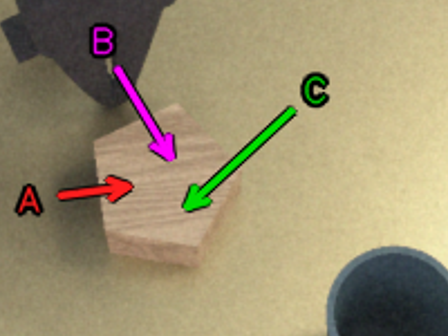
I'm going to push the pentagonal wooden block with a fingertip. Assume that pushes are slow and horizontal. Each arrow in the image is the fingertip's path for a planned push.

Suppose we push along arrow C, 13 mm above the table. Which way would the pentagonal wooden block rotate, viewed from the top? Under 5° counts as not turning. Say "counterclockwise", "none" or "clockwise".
clockwise
